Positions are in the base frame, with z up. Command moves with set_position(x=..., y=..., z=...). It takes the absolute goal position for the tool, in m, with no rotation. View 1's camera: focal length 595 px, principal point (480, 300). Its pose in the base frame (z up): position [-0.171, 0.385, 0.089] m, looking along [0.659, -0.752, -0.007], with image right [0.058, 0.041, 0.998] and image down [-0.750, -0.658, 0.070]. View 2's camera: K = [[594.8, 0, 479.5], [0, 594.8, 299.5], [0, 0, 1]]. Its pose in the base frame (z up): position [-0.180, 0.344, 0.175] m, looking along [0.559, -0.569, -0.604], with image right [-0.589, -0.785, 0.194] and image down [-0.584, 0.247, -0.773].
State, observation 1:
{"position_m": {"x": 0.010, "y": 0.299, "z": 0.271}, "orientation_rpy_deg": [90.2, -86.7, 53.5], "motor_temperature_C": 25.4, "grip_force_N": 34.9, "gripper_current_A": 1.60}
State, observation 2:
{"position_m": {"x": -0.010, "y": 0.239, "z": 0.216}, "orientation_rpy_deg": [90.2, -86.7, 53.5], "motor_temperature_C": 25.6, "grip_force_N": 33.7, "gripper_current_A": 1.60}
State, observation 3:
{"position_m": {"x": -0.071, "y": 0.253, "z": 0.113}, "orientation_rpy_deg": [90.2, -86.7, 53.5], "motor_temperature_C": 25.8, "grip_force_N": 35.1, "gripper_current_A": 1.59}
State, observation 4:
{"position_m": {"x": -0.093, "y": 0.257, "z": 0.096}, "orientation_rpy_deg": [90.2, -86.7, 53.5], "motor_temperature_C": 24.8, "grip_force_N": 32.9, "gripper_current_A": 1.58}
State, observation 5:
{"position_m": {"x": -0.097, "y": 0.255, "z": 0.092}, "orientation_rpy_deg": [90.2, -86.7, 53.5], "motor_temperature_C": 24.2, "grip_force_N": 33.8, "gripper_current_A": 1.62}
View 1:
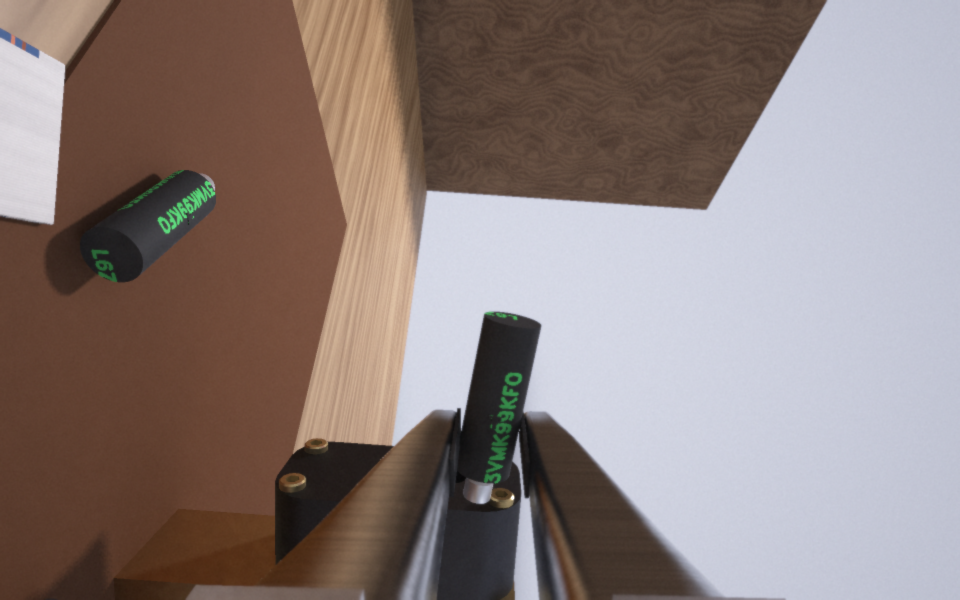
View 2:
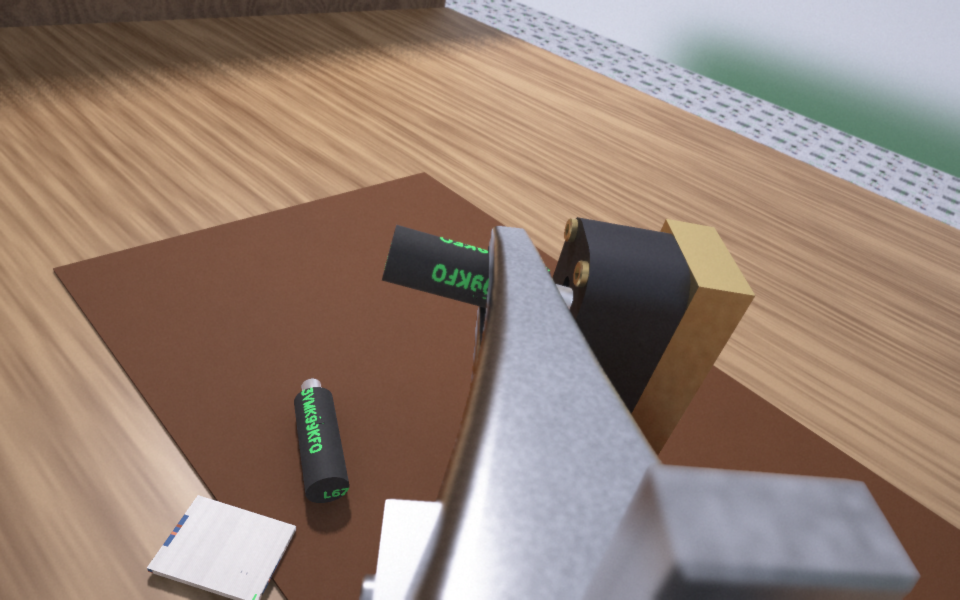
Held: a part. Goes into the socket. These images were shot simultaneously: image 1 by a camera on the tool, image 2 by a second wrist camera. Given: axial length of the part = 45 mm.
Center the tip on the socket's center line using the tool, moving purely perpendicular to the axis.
set_position(x=-0.086, y=0.246, z=0.086)
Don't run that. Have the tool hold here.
set_position(x=-0.097, y=0.255, z=0.092)
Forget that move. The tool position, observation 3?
{"x": -0.071, "y": 0.253, "z": 0.113}
